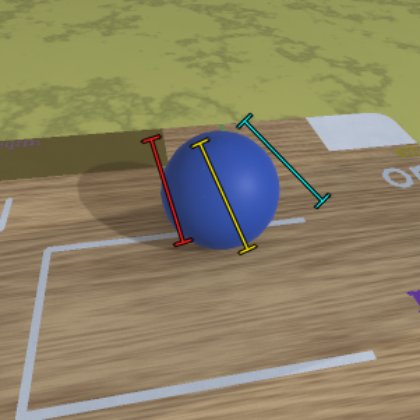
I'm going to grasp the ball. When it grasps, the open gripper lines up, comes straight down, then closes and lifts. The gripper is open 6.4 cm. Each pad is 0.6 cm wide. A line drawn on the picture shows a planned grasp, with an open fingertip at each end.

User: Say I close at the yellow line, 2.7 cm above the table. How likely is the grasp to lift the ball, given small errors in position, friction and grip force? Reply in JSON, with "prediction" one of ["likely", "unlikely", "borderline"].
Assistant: {"prediction": "likely"}
